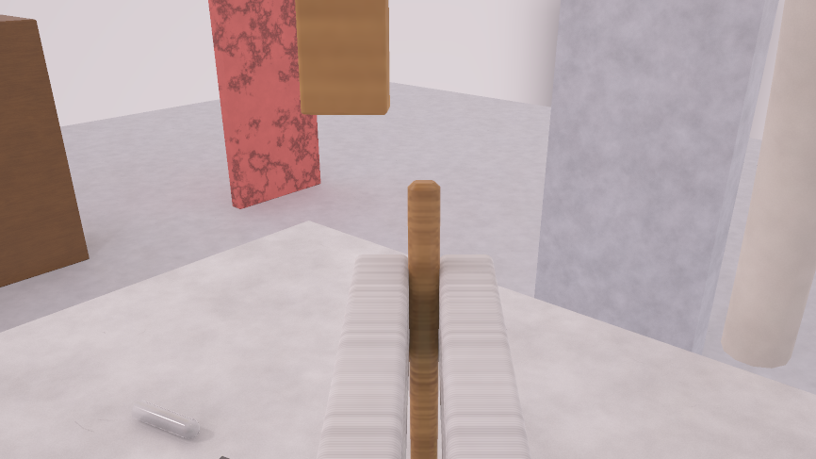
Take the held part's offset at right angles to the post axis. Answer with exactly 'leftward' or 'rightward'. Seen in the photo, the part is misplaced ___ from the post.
leftward

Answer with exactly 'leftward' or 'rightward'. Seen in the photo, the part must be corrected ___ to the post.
rightward

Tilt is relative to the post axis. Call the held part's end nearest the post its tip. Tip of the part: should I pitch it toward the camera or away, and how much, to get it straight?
Away, 6°

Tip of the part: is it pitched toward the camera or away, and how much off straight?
Toward, 6°

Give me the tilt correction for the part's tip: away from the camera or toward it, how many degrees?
Away from the camera, 6°

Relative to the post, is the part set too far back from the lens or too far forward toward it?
Too far forward toward the lens, 14 mm.
